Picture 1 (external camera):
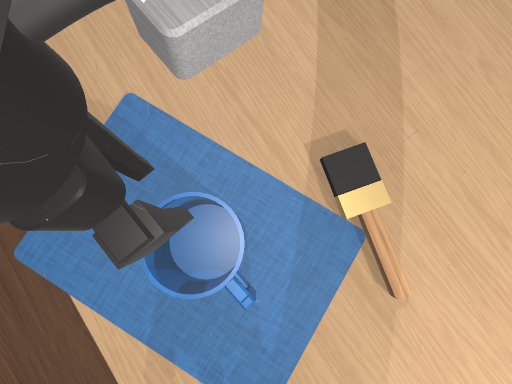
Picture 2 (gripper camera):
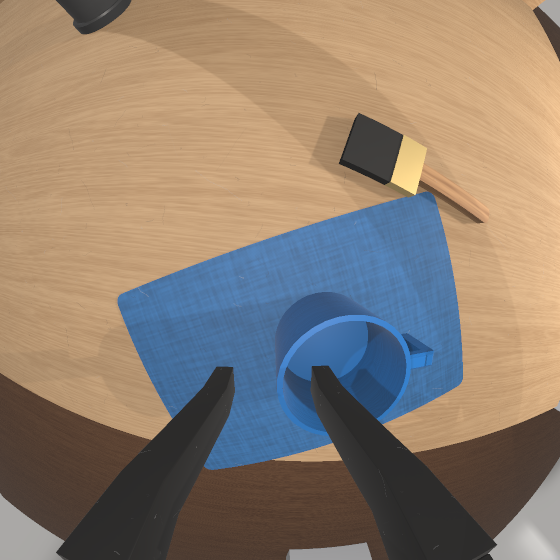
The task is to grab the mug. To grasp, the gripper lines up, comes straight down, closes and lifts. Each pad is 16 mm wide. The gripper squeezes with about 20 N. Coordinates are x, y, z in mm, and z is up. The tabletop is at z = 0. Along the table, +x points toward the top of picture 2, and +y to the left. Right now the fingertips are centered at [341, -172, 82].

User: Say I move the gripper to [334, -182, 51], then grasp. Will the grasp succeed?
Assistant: Yes.
